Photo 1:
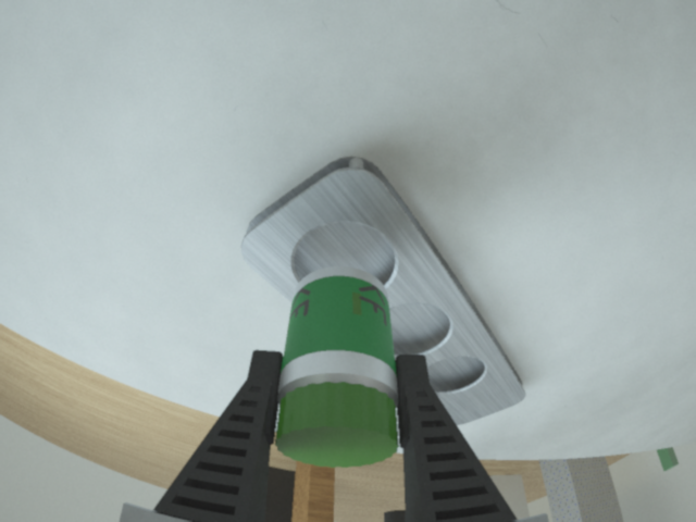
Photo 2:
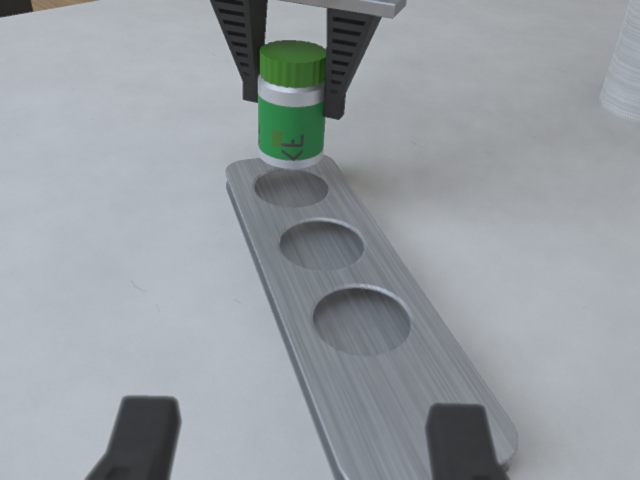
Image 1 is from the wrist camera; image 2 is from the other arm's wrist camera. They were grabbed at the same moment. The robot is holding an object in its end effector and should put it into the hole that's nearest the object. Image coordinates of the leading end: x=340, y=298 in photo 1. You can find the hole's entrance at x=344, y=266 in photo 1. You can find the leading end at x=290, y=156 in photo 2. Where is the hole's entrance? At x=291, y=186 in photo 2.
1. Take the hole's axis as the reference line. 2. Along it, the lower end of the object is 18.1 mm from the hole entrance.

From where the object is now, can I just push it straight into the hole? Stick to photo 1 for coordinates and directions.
Yes. It's lined up and straight, so push it straight in.
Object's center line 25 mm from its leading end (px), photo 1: x=339, y=355
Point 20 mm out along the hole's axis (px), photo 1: x=343, y=302
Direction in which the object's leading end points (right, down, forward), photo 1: [0.01, -0.63, 0.77]
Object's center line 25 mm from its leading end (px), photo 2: x=292, y=112
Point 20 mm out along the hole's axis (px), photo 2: x=292, y=153
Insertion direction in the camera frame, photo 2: [-0.05, 0.81, 0.58]
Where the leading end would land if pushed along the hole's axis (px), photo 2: x=289, y=185
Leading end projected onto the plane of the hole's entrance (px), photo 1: x=341, y=266
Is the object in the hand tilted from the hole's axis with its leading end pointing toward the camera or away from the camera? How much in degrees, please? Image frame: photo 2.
0°
